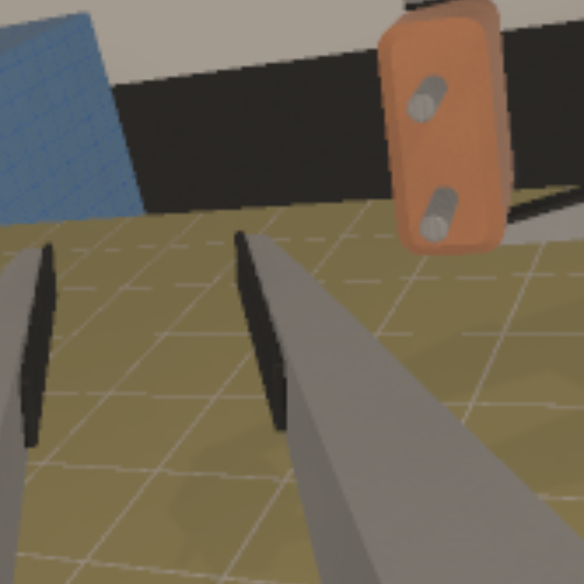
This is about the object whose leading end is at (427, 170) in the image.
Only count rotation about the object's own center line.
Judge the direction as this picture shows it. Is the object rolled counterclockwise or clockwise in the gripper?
Clockwise
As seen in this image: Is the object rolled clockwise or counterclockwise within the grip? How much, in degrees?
Clockwise, 7°
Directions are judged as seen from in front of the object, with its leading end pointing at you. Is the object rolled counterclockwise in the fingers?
No
